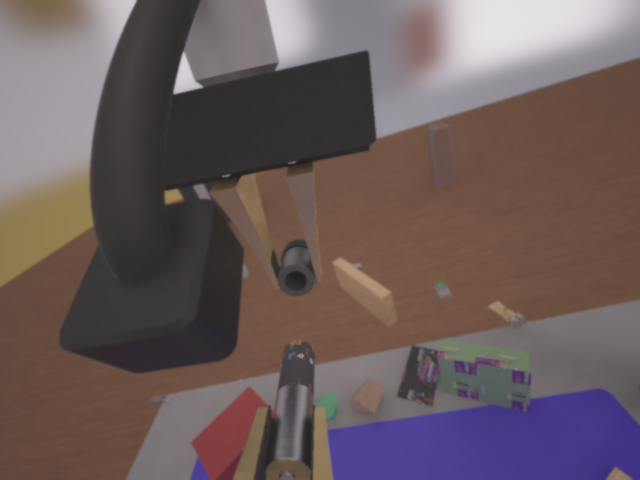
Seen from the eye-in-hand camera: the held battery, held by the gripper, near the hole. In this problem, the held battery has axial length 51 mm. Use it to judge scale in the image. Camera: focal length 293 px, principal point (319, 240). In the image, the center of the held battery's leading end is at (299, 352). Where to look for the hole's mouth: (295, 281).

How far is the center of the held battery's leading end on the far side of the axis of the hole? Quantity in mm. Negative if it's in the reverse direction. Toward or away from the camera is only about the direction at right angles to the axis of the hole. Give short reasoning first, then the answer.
Tip at (299, 352), hole at (295, 281)
Gap along the axis ≈ 61.9 mm
Pushed straight in, it lands at (305, 283)
Its miss has a component of 1.1 px to the far side
Scale that way ≈ 1.34 px/mm
Offset = 1.1 / 1.34 = 0.8 mm
=> 0.8
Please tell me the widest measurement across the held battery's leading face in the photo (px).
31 px
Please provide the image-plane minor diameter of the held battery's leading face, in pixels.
24 px
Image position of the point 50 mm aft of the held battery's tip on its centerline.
(287, 474)
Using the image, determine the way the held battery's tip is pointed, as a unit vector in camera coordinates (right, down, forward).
[0.01, -0.37, 0.93]
